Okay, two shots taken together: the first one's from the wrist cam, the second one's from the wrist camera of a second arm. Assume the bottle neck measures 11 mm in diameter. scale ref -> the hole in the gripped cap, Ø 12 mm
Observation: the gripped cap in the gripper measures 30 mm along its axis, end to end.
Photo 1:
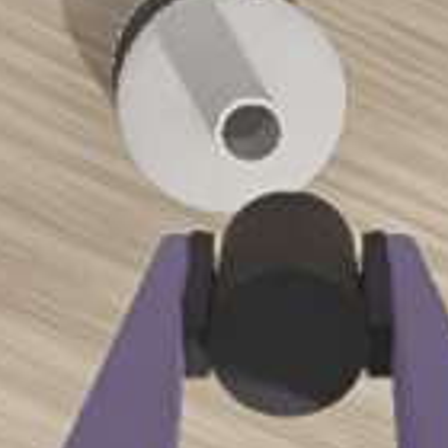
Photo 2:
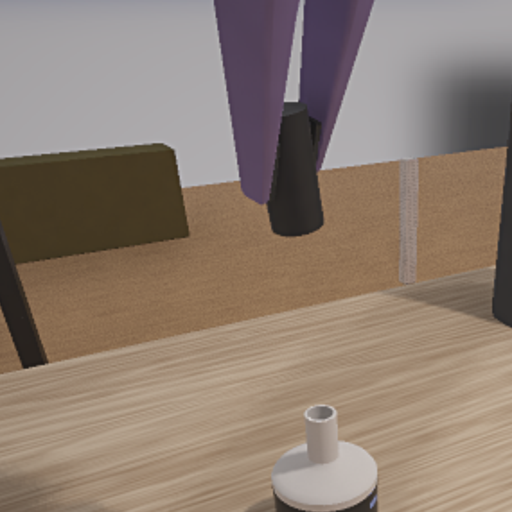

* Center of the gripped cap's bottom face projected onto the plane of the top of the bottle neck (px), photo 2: (313, 418)
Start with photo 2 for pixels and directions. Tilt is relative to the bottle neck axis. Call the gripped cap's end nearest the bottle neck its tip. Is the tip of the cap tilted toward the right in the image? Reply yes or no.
yes
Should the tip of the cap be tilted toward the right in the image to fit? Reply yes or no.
no
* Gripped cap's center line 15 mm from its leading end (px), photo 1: (288, 295)
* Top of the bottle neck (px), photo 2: (320, 412)
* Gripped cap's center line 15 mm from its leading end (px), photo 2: (288, 171)
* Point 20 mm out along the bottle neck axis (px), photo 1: (269, 162)
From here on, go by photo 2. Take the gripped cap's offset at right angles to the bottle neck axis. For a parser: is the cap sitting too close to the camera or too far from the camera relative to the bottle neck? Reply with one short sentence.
It is too close to the camera.
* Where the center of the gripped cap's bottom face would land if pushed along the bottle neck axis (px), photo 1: (225, 134)
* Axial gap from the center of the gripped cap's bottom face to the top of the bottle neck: 63.5 mm
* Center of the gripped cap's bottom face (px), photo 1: (288, 253)
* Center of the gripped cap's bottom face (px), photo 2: (298, 226)
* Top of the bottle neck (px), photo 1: (251, 132)
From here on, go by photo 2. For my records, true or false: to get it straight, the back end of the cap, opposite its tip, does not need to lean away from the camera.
False
